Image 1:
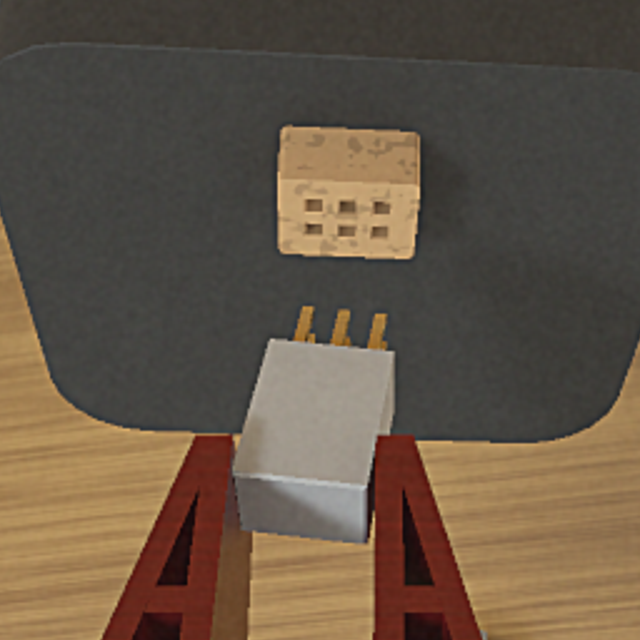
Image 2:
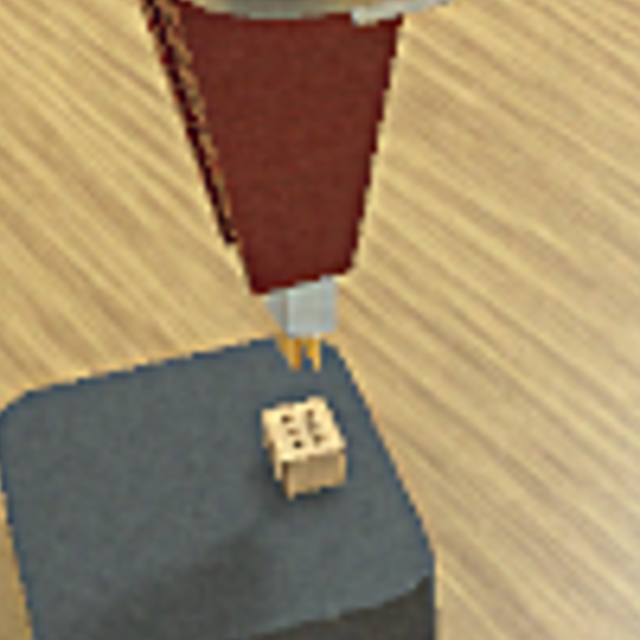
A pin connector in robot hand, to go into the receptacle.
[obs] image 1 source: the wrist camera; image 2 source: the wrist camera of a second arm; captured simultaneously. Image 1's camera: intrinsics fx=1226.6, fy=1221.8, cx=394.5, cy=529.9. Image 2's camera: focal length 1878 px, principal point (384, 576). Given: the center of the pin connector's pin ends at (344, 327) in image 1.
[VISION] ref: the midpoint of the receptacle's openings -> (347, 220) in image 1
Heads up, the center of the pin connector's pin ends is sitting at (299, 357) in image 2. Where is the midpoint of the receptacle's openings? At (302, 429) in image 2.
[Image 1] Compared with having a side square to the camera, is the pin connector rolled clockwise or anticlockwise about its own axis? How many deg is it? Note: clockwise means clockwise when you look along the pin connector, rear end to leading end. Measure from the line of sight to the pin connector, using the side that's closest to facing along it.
anticlockwise, 11°

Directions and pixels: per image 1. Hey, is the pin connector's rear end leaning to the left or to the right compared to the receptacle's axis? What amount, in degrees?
left, 8°

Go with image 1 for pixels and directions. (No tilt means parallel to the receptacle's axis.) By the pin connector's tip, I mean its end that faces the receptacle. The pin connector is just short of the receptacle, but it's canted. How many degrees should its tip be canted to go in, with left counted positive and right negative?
+8°

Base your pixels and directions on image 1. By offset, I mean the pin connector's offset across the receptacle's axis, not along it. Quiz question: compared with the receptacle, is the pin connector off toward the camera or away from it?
Toward it

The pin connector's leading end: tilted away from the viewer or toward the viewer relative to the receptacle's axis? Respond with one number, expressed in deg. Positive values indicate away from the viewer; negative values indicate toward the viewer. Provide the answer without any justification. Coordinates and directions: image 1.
+8
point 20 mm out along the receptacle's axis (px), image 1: (343, 375)
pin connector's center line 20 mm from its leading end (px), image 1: (307, 482)
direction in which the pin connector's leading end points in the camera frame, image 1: [0.14, -0.78, 0.62]
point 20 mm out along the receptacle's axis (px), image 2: (291, 333)
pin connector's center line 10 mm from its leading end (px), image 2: (300, 301)
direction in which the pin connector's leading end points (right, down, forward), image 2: [-0.04, 0.84, 0.54]
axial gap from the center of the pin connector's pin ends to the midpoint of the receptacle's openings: 14.9 mm
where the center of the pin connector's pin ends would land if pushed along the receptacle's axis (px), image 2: (307, 428)
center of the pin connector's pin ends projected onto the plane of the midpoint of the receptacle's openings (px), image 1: (347, 214)

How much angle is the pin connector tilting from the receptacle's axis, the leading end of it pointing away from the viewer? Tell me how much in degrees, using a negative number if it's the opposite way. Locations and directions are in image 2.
-10

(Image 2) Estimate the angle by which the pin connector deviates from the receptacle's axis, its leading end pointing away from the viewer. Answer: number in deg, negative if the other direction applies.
-10

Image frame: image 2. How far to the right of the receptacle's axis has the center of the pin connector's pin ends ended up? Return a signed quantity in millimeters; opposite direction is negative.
+0.9

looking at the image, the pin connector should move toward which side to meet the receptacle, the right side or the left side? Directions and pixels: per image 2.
the left side
